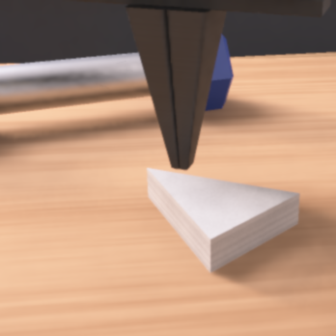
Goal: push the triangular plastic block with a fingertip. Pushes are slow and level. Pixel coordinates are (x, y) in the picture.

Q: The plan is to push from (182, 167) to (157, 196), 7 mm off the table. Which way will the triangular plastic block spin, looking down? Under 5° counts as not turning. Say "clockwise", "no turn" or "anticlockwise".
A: anticlockwise
